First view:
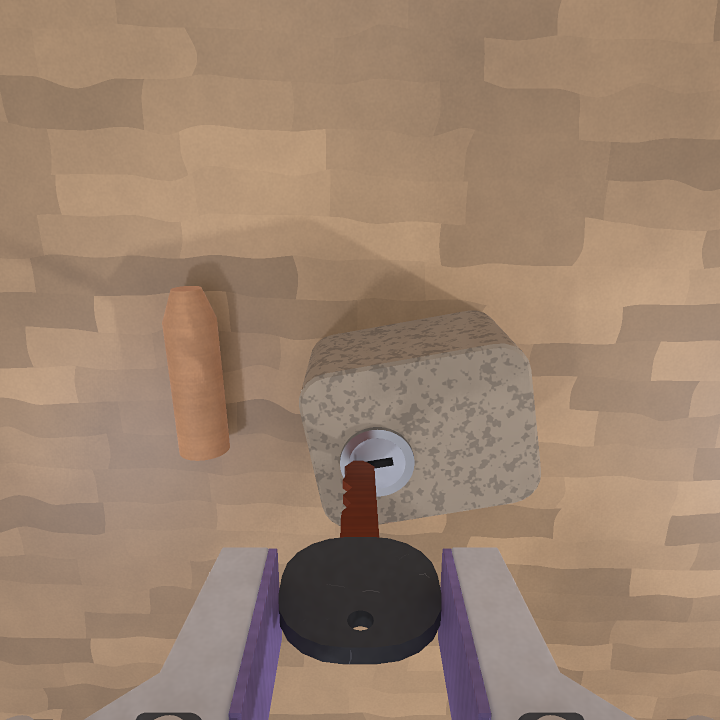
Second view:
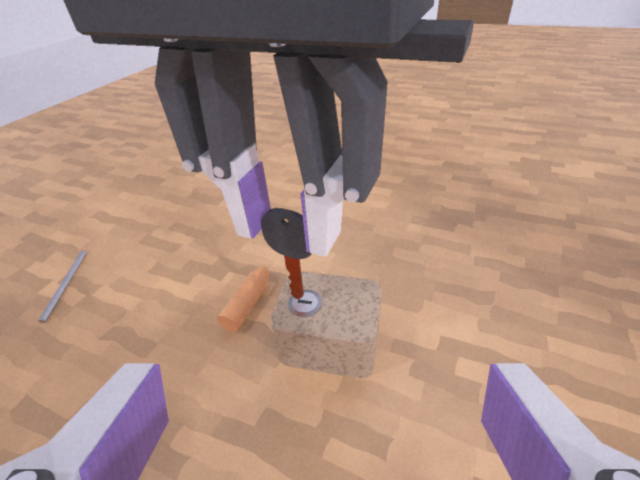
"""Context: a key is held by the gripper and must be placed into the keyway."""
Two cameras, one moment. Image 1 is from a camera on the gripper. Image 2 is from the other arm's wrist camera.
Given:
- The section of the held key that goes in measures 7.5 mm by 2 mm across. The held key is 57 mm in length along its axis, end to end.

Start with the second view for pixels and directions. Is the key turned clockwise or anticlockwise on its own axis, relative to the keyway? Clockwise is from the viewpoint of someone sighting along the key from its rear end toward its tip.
clockwise
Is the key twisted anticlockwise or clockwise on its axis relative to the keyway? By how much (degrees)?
10.4° clockwise
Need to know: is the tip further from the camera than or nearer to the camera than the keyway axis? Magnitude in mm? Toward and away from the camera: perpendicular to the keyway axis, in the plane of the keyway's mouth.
2.8 mm further
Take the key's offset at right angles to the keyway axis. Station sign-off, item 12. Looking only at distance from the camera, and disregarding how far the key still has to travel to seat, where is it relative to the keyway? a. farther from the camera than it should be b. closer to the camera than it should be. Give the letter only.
a
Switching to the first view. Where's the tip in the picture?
(358, 464)
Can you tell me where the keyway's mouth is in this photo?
(377, 463)
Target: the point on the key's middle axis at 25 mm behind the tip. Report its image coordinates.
(359, 525)
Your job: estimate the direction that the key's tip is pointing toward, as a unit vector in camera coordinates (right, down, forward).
[-0.01, -0.31, 0.95]
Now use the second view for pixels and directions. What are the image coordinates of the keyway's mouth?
(304, 302)
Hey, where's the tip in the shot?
(297, 297)
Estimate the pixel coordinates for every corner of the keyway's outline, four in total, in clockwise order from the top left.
(298, 299), (312, 301), (311, 304), (297, 302)
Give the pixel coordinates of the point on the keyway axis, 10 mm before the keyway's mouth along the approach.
(303, 289)
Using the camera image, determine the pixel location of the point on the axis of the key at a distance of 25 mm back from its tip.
(292, 263)
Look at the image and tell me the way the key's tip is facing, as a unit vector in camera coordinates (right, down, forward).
[0.04, 0.75, 0.66]
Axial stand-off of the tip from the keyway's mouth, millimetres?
1.1 mm
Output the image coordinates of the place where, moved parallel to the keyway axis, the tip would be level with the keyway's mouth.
(297, 299)
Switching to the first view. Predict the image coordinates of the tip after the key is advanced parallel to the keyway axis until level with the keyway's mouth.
(358, 462)
